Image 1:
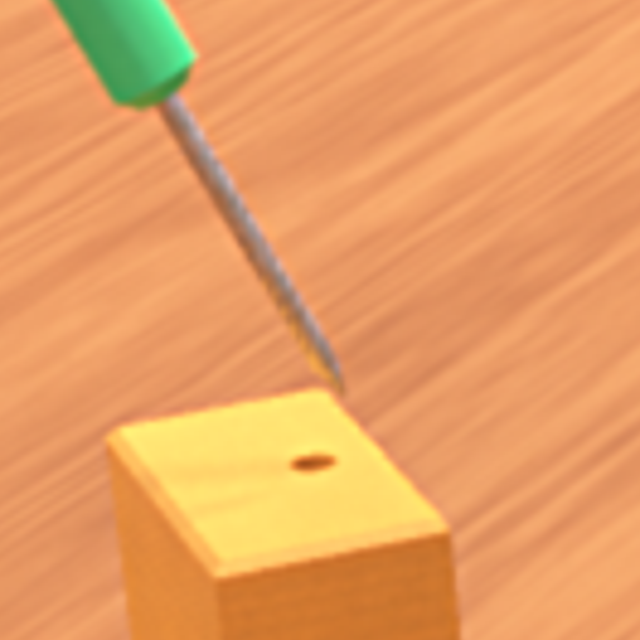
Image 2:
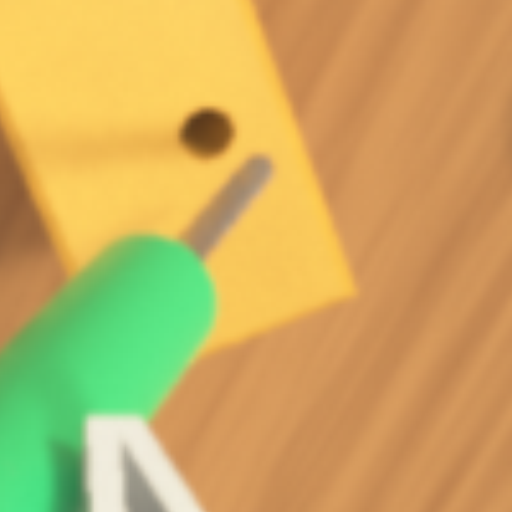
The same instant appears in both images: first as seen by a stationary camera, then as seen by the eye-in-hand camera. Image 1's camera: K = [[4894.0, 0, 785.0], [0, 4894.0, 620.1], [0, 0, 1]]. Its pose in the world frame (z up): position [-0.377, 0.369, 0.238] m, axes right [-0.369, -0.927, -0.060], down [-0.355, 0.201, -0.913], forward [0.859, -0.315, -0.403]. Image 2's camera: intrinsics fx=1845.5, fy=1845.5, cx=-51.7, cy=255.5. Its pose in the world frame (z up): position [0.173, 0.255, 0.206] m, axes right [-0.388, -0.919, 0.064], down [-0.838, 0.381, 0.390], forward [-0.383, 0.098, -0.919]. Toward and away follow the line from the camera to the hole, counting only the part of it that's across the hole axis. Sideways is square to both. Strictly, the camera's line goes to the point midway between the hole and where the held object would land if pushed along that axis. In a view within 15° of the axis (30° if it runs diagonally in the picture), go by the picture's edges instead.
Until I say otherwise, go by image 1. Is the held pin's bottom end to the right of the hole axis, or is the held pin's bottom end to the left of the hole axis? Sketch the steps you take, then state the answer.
Tip at (344,395), hole at (312,463)
Gap along the axis ≈ 7.5 mm
Pushed straight in, it lands at (351,460)
Its miss has a component of 38.8 px right
Scale that way ≈ 9.21 px/mm
Offset = 38.8 / 9.21 = 4.2 mm
So: Right
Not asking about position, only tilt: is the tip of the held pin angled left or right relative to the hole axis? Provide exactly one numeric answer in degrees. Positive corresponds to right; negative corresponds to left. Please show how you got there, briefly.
Tip at (344,395)
30 mm back along its center line: (202,159)
If it were straight, that would be at (317,132)
The difference has a component of 117.8 px left
At about 9.45 px/mm, that's 117.8 / 9.45 = 12.5 mm
Its tail end leans asin(12.5 / 30) = 25° that way, so its tip points right
So: +25
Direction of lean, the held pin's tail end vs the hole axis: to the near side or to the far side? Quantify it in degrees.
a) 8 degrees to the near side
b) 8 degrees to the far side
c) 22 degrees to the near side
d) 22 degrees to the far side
b
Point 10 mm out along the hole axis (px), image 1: (303,377)
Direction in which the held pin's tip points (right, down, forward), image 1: [0.48, 0.83, 0.29]
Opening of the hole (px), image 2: (207,134)
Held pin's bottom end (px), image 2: (268,157)
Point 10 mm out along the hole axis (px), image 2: (228,170)
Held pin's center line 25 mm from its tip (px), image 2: (200,238)
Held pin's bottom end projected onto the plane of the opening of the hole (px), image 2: (250,130)
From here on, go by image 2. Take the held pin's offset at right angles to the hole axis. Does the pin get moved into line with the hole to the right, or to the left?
left
